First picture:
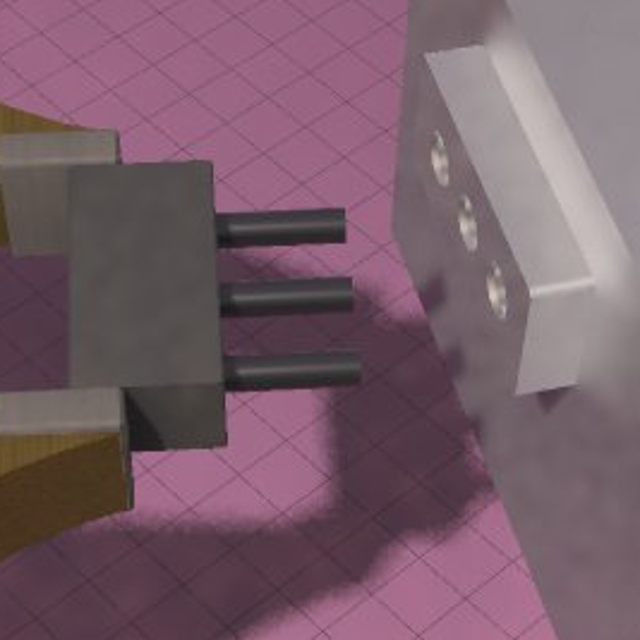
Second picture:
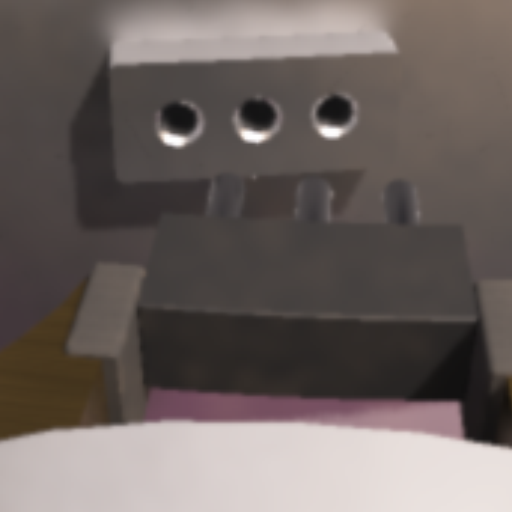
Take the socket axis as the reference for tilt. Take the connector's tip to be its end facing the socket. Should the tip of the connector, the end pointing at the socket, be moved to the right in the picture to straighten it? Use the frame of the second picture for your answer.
No
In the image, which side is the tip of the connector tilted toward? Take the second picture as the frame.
Right
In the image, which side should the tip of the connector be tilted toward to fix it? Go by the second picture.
Left
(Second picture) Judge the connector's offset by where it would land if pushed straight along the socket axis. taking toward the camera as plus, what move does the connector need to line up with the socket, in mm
+4.4 mm
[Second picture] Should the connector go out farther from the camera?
No
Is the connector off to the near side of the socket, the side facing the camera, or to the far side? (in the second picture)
far
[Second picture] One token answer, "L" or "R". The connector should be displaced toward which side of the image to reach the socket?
L
